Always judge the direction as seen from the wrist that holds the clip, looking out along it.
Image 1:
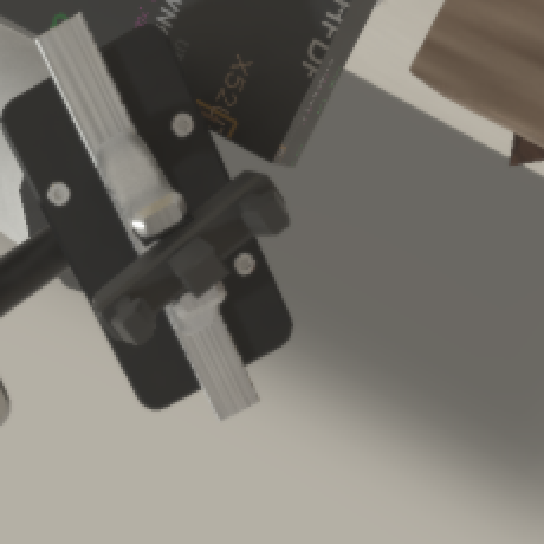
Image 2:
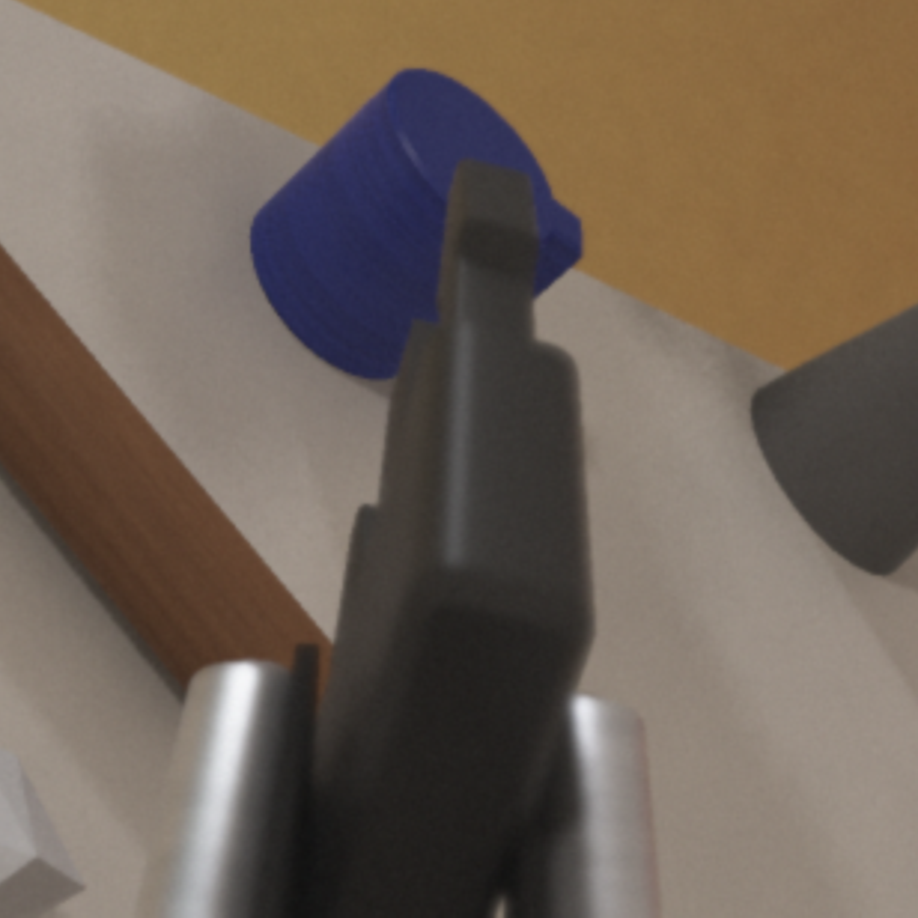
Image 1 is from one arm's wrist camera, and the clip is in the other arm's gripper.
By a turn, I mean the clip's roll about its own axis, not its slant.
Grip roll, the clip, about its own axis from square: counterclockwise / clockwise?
Clockwise

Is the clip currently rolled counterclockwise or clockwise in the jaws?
Clockwise
